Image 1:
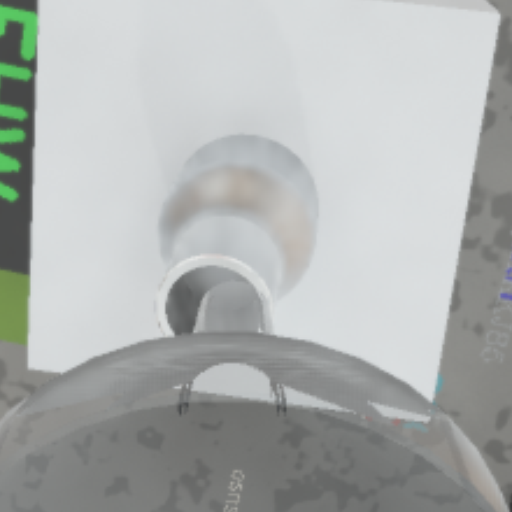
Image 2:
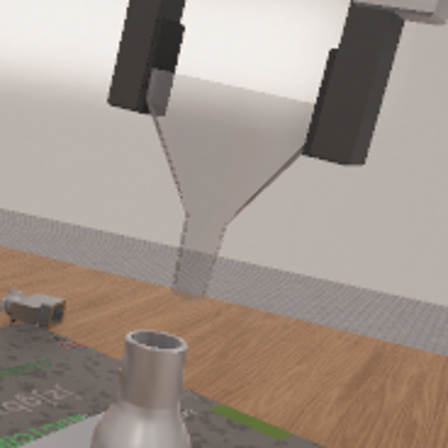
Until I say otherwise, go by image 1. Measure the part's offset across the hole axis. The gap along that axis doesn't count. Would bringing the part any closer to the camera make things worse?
Yes
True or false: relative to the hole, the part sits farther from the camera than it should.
False
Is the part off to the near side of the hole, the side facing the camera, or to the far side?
near
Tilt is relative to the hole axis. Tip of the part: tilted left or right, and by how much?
Left by 5°
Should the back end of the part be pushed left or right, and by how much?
Left, 5°
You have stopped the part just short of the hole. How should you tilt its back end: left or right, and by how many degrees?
Left, 5°
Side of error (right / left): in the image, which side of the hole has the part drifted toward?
Right
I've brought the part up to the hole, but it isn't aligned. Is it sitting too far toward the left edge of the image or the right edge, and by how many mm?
The right edge, 3 mm
